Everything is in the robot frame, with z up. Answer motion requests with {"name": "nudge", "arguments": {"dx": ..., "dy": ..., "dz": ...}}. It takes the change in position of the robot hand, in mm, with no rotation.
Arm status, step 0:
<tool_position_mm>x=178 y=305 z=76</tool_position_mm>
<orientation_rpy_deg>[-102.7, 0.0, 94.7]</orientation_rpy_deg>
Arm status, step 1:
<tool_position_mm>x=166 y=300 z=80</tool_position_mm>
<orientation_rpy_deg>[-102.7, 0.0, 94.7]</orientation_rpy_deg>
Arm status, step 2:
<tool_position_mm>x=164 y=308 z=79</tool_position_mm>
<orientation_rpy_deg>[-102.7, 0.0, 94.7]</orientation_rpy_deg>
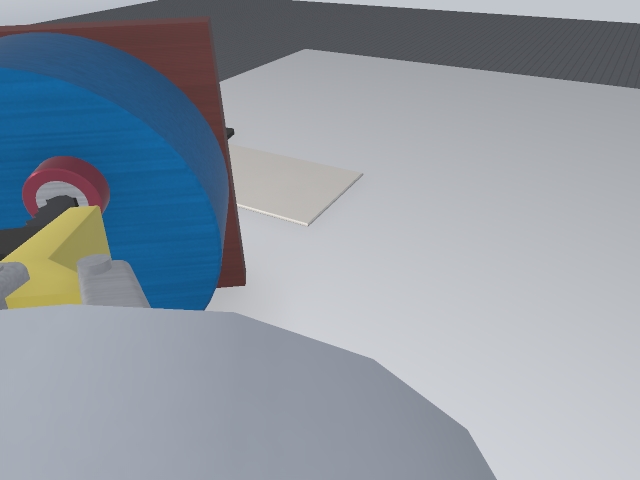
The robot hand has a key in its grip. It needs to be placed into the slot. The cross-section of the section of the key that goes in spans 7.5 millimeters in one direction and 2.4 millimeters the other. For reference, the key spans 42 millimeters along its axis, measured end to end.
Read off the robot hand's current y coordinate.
308 mm

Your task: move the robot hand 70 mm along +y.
{"name": "nudge", "arguments": {"dx": 0, "dy": 70, "dz": 0}}
